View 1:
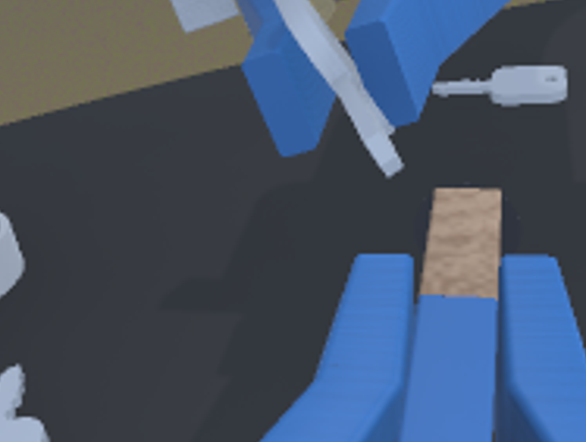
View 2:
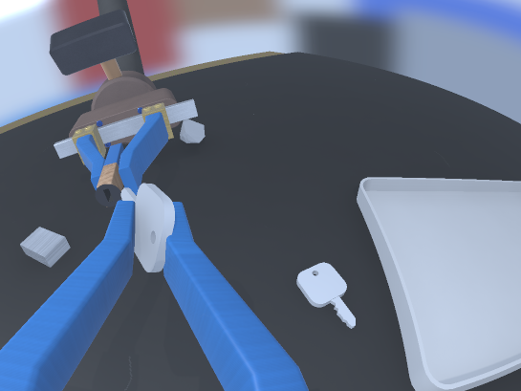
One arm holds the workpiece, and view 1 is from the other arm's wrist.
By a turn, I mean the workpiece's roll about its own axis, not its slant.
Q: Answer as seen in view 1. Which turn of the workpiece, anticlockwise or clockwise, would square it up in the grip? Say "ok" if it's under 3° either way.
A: Clockwise

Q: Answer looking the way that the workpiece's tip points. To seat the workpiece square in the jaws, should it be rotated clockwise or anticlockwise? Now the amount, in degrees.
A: Anticlockwise, 10°

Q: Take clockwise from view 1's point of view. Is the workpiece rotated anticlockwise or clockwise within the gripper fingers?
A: Anticlockwise
